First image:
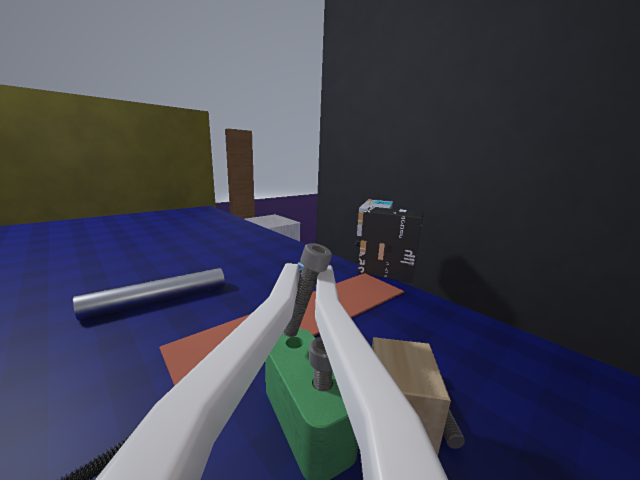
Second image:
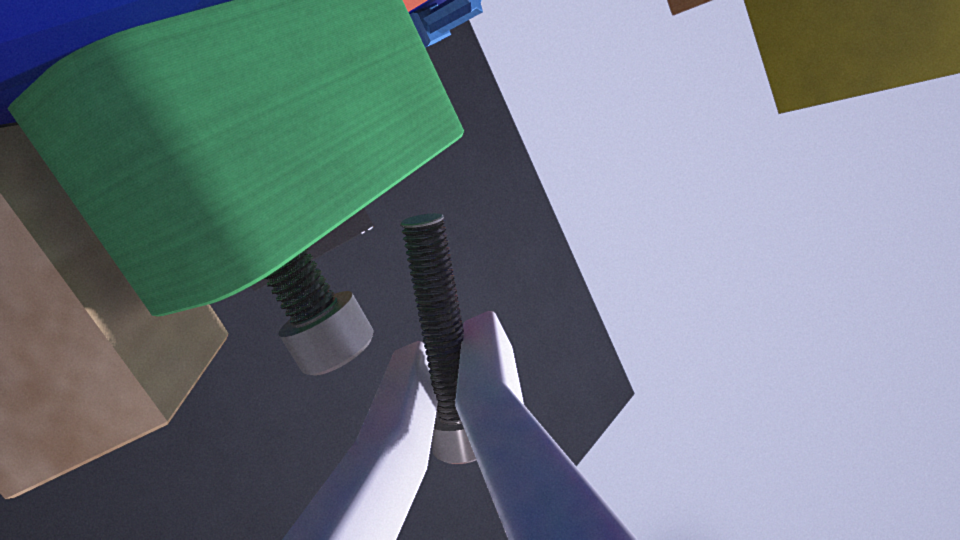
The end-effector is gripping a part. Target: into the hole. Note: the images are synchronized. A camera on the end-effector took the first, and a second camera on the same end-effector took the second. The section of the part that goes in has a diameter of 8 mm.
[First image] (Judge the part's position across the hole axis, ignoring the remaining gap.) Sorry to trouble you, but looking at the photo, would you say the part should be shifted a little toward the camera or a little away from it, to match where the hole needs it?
away
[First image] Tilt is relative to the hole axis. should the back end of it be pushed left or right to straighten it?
left
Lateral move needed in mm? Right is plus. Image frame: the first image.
2.6 mm
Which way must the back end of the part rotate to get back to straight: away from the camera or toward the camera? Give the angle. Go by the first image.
Away from the camera, 5°
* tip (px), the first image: (289, 331)
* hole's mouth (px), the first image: (294, 342)
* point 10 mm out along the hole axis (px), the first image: (294, 325)
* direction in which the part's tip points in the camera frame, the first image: [-0.31, 0.88, 0.35]
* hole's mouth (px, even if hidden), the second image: (388, 169)
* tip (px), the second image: (421, 218)
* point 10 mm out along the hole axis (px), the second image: (414, 218)
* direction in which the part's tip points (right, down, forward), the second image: [-0.15, -0.95, -0.28]
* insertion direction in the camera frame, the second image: [-0.42, -0.85, -0.31]
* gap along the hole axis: 9.6 mm
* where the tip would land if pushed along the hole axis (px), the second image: (396, 169)
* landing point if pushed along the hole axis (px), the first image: (289, 348)
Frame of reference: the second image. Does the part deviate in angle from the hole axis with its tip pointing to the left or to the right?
right
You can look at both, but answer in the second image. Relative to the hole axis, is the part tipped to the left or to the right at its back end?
left
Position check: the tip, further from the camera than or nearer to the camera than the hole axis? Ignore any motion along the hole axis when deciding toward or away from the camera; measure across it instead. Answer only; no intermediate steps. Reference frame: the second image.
nearer
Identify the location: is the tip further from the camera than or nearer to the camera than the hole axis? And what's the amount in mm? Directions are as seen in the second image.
4.8 mm nearer
